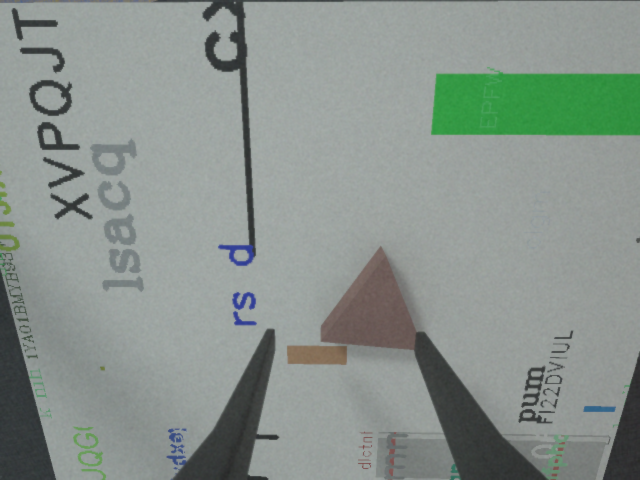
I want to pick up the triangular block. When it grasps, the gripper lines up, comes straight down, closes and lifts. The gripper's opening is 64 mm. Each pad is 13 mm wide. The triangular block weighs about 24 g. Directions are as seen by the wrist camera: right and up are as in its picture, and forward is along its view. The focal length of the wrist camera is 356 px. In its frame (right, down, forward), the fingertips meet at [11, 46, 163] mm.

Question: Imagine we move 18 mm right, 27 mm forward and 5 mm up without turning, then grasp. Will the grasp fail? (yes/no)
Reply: yes
